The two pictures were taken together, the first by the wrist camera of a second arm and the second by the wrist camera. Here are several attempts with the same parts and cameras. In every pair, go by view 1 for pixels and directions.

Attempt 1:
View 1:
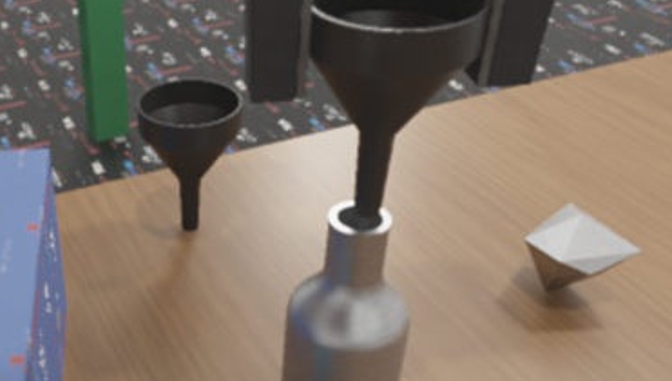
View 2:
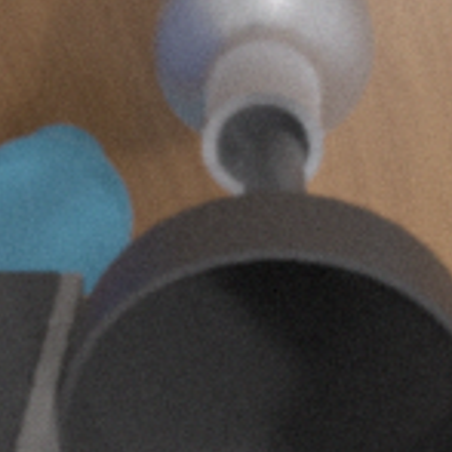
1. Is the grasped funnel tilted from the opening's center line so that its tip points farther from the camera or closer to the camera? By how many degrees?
0.2° closer
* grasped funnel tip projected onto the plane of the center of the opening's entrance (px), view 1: [365, 217]
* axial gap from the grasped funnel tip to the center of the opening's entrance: 2.1 mm

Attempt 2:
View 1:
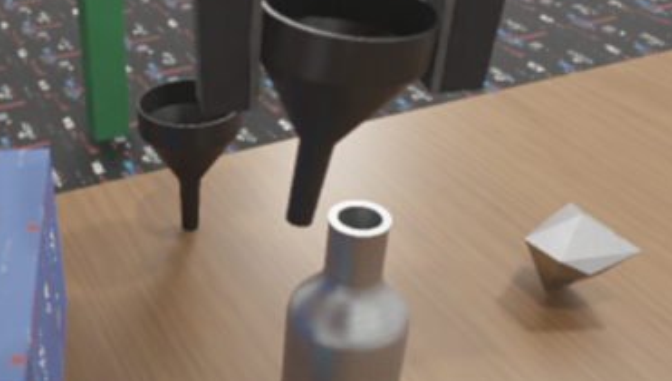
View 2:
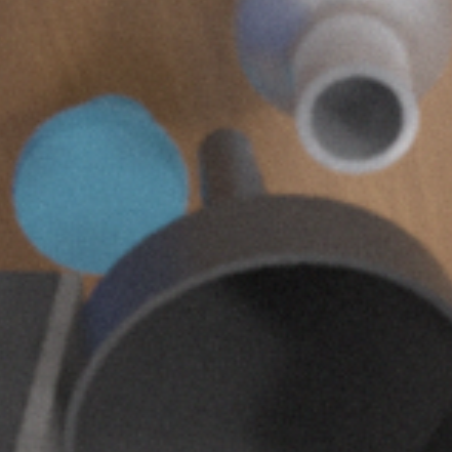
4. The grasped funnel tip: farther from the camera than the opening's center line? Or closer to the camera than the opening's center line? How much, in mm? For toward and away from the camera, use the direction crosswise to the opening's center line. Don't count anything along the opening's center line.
8.1 mm closer
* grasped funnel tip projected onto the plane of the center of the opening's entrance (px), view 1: [298, 230]
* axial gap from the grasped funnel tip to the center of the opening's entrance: 3.1 mm

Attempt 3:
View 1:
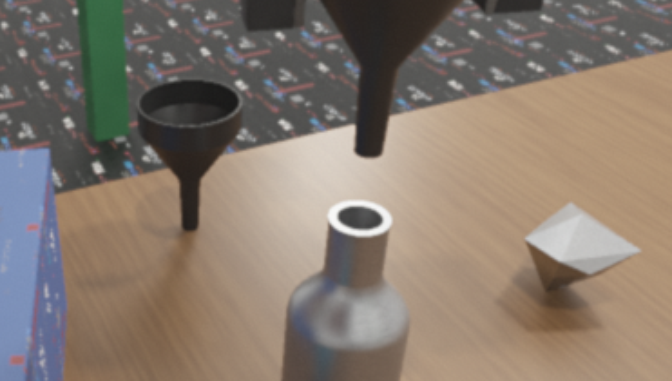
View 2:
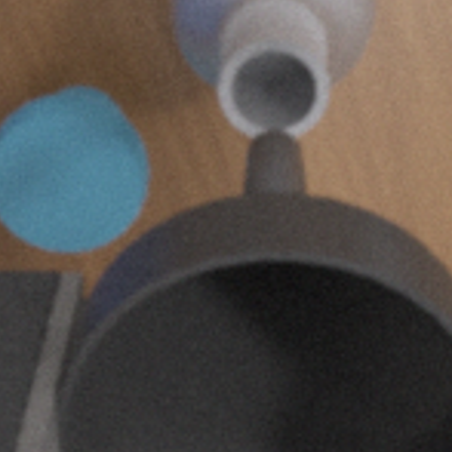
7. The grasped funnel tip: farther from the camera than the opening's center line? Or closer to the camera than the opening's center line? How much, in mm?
0.0 mm
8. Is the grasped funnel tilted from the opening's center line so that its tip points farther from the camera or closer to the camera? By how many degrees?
0.0°
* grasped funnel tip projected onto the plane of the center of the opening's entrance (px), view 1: [359, 217]
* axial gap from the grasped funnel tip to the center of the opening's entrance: 19.2 mm

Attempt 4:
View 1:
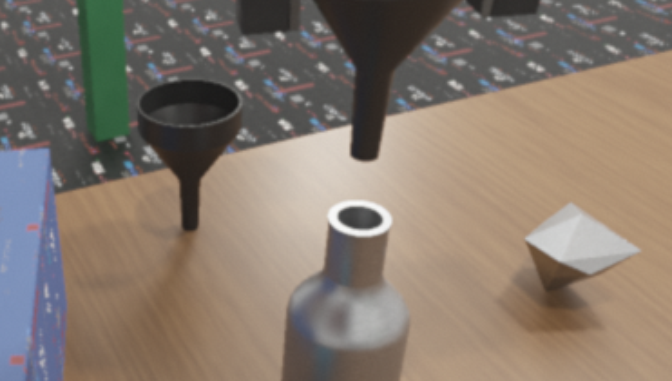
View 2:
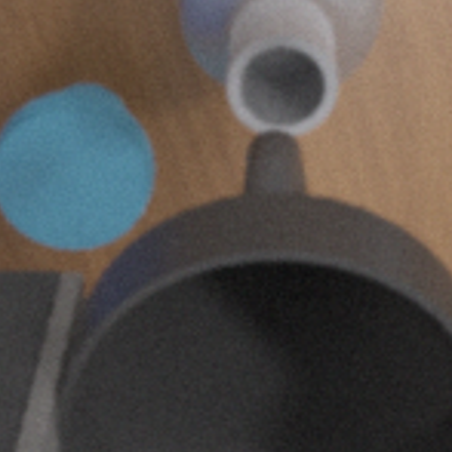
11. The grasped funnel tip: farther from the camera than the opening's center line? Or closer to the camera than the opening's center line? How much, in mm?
1.1 mm closer
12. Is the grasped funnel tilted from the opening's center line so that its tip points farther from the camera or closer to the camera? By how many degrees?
0.0°
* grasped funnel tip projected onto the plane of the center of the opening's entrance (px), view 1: [355, 219]
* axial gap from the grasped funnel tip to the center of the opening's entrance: 18.8 mm

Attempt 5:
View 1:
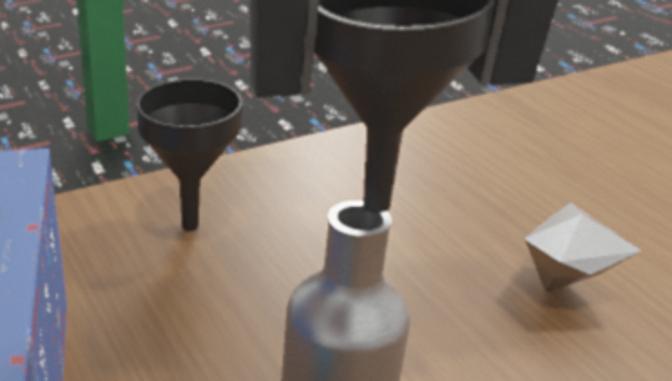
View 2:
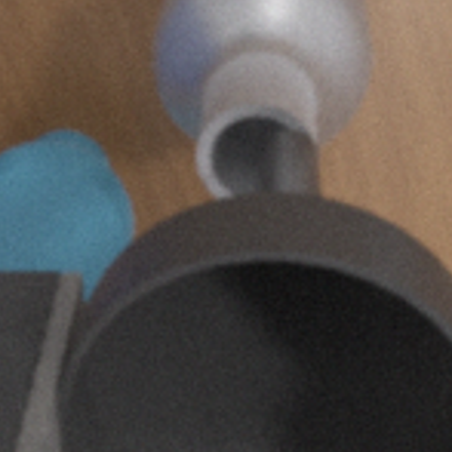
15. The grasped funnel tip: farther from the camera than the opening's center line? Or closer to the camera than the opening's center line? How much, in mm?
3.0 mm farther
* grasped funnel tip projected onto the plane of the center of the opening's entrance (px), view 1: [375, 212]
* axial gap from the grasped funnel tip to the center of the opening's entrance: 2.1 mm
